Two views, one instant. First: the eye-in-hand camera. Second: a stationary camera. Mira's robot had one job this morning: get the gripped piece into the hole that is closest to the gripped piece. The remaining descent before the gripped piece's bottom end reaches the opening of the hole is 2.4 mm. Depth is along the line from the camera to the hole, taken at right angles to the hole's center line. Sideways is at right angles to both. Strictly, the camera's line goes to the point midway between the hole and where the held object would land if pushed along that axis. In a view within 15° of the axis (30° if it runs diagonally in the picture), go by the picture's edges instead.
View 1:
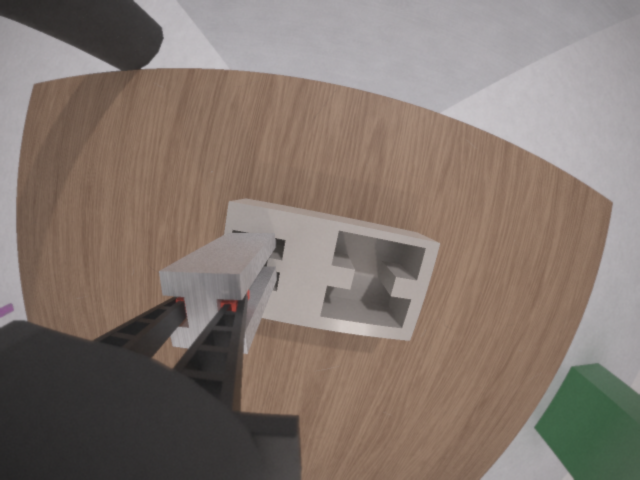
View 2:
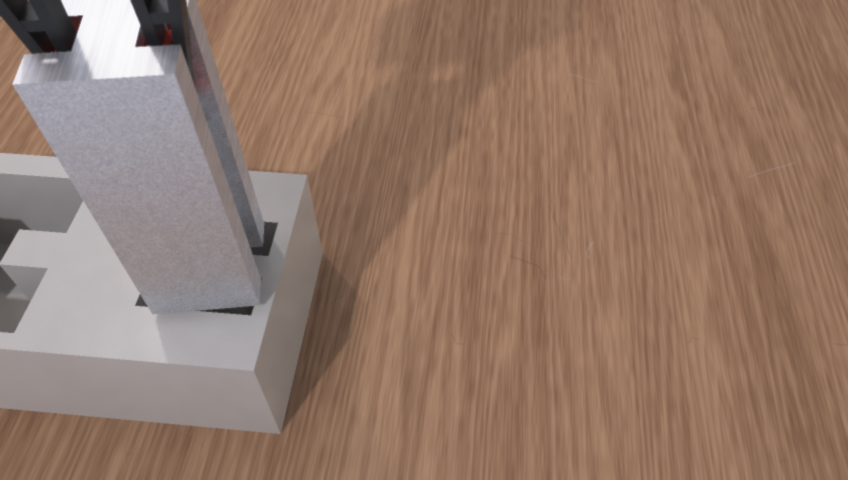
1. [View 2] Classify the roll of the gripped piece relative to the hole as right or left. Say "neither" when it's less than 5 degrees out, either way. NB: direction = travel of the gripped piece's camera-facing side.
Right

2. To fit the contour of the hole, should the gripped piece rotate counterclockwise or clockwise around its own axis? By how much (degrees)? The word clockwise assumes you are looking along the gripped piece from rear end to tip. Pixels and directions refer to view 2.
Clockwise, 11 degrees

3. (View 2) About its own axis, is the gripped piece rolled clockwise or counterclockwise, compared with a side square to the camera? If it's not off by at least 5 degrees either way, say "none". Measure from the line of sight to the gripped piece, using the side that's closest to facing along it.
Clockwise

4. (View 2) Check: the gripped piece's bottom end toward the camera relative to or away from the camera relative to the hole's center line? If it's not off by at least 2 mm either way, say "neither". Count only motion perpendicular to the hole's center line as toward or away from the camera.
Toward

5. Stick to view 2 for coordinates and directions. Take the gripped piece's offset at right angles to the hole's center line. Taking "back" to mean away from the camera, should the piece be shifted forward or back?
back
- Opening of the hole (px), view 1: [254, 261]
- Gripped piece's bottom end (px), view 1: [251, 257]
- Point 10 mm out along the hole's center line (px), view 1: [251, 264]
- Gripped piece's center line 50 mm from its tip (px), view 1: [233, 277]
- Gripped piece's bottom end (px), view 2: [211, 266]
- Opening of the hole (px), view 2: [209, 262]
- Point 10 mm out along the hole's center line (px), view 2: [202, 245]
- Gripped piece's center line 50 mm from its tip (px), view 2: [169, 171]
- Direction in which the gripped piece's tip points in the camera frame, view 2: [0.00, 0.61, 0.79]
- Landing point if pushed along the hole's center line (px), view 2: [212, 270]
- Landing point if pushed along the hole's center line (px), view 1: [252, 256]
